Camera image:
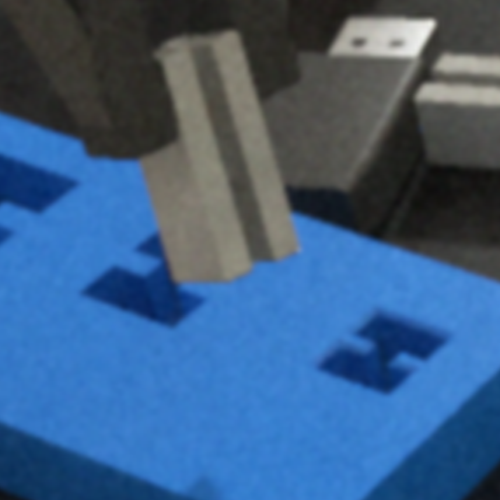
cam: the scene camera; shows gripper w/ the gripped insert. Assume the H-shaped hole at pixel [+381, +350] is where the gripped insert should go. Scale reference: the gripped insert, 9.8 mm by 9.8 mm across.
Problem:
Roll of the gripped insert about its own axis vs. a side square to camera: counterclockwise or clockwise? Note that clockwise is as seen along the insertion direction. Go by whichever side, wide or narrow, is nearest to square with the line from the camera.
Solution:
Counterclockwise
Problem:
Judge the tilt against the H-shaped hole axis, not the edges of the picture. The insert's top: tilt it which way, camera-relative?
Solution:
Toward the camera.
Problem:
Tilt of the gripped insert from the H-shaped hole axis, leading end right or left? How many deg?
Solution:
2 degrees right
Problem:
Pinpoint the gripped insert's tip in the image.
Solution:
(238, 268)
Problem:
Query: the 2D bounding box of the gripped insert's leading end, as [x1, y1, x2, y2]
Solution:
[181, 252, 295, 285]
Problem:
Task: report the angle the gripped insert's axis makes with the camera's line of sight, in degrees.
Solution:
80
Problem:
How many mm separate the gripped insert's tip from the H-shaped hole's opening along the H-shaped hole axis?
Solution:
15.2 mm
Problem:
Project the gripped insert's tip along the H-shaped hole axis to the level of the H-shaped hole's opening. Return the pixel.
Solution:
(266, 377)
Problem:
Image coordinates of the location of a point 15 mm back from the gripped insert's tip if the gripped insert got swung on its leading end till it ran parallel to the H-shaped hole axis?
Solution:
(209, 155)
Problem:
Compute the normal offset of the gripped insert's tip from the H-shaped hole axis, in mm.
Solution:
12.7
